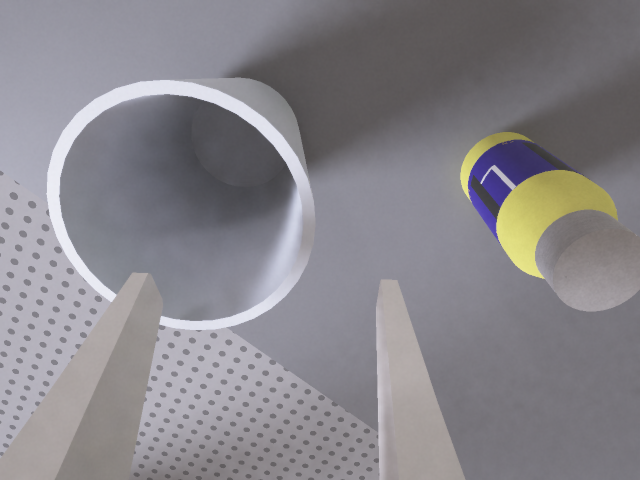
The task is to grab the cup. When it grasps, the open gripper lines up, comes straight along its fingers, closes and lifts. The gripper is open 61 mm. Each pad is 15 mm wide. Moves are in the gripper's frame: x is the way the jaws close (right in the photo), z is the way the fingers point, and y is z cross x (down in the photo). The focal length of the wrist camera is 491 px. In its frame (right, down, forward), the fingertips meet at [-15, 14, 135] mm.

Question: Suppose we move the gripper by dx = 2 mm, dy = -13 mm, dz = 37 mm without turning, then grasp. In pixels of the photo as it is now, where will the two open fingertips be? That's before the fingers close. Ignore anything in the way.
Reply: [183, 161] and [384, 166]

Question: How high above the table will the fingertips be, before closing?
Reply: 86 mm

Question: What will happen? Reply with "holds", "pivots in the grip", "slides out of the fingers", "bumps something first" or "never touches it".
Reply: holds

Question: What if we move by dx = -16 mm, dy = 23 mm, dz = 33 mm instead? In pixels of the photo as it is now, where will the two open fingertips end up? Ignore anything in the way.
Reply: [150, 246] and [322, 250]

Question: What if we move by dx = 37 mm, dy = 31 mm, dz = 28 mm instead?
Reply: [300, 273] and [470, 278]

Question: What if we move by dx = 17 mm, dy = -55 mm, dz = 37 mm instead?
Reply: [207, 28] and [465, 32]

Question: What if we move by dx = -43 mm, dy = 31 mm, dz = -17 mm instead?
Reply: [29, 386] and [229, 393]
